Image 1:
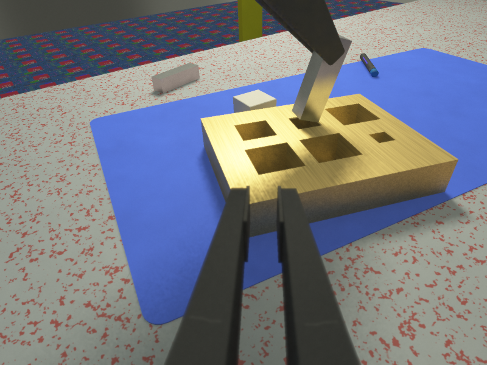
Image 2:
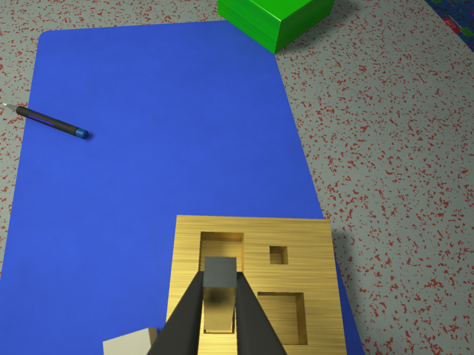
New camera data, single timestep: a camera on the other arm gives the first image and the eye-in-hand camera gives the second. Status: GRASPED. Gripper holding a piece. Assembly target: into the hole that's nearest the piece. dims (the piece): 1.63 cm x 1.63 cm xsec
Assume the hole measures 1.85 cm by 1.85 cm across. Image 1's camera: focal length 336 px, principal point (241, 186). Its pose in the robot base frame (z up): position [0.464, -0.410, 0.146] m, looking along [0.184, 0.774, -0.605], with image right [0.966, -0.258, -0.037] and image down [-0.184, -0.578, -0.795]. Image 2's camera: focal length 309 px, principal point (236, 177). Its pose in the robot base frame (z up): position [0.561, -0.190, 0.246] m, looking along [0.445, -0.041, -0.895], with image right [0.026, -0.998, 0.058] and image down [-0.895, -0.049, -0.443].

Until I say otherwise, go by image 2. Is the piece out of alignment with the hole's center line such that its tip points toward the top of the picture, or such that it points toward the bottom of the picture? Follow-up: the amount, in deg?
down, 18°

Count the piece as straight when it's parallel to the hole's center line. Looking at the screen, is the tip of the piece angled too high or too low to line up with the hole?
Too low

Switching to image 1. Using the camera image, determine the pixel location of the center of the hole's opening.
(304, 121)

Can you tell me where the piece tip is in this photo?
(304, 116)

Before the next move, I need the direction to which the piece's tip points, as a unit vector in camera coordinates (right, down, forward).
[-0.26, 0.81, 0.52]

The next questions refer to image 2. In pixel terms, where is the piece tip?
(218, 316)

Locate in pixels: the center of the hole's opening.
(219, 316)

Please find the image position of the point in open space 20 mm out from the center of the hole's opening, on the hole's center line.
(219, 315)

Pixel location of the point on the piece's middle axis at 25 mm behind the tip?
(218, 300)

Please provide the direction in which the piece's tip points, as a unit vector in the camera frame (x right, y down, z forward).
[-0.06, 0.69, 0.72]

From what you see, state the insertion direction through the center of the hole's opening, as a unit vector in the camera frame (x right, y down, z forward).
[-0.06, 0.44, 0.89]

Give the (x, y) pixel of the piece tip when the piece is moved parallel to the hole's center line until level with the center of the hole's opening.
(218, 316)

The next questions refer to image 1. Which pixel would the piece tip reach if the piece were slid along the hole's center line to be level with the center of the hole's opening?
(304, 121)

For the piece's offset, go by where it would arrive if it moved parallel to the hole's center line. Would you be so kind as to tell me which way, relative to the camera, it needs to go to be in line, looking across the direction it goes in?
Toward the camera

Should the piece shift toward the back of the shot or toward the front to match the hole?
Toward the front
